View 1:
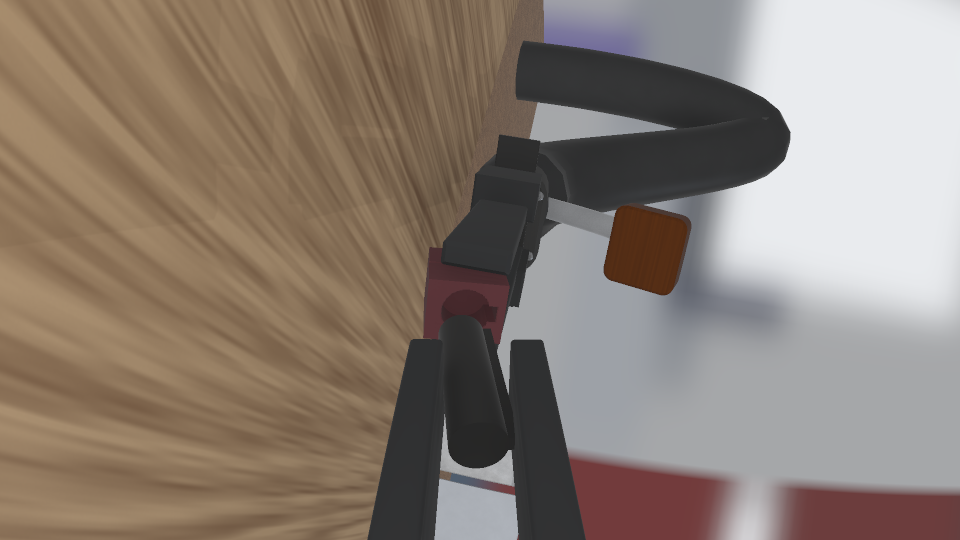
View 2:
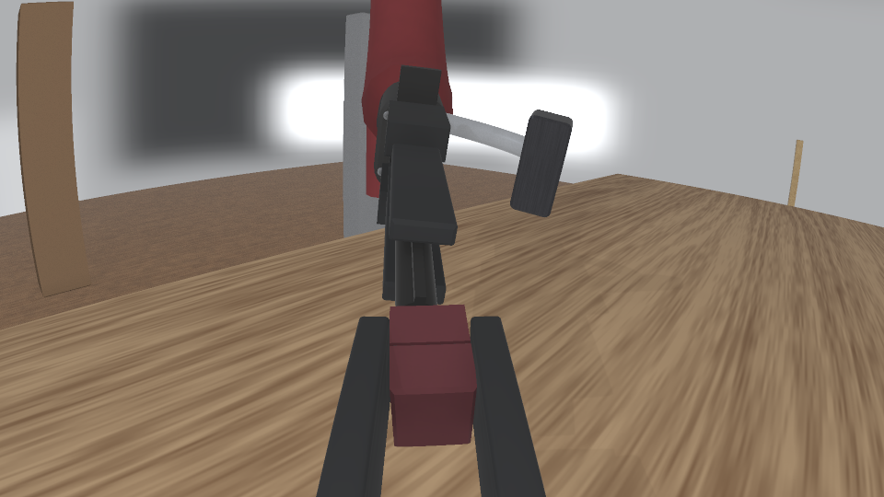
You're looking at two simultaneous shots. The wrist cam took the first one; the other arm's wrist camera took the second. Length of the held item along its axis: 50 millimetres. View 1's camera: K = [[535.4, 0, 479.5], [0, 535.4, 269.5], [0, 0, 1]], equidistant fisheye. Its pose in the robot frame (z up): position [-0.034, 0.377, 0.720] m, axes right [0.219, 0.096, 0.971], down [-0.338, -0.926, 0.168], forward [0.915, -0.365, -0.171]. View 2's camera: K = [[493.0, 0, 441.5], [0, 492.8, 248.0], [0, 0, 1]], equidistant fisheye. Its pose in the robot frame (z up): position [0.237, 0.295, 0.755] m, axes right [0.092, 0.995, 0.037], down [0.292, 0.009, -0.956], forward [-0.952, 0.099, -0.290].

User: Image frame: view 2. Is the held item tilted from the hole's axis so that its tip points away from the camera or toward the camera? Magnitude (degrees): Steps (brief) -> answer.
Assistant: Tip at (417, 318)
30 mm back along its center line: (413, 258)
If it were straight, that would be at (413, 260)
The difference has a component of 1.6 px toward the camera
At about 2.3 px/mm, that's 1.6 / 2.3 = 0.7 mm
Its tail end leans asin(0.7 / 30) = 1° that way, so its tip points away from the camera
=> Away, 1 degree
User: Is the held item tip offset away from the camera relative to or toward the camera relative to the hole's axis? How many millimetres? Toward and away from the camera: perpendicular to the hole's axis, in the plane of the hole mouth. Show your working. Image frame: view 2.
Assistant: View 2: tip at (417, 318), hole at (426, 337)
View 1: tip at (460, 334), hole at (465, 312)
Let g be the gap along the axis, d the offset away from view 2's camera, and s the offset to the right in view 2
s ≈ -2.5 mm
In view 2 it looks 6.0 mm out along the axis: 0.71 g - 0.71 d - 0.01 s = 6.0
In view 1 it looks -2.3 mm across the axis (right is positive): -0.96 d + 0.29 s = -2.3
Solving: g = 10.1 mm, d = 1.6 mm
=> Away, 1.6 mm
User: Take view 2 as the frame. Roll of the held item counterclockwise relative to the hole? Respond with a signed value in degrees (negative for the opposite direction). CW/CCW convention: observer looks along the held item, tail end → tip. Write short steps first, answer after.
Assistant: Across its tip, its midline runs from (395, 316) to (438, 319)
Matched to the hole, that would run from (395, 318) to (438, 317)
So it's rolled about 7° counterclockwise
=> 7
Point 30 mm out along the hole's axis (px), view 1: (472, 364)
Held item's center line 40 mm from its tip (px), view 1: (474, 419)
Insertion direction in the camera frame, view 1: [-0.09, -0.37, 0.92]
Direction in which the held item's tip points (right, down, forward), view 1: [-0.11, -0.38, 0.92]
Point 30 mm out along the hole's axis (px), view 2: (422, 273)
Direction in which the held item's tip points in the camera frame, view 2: [0.08, 0.59, -0.81]
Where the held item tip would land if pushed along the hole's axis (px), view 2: (418, 341)
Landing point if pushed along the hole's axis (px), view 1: (459, 319)
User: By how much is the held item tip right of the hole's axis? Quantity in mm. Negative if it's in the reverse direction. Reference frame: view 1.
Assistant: -2.2
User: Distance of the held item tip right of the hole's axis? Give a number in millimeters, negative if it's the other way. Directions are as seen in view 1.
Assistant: -2.2
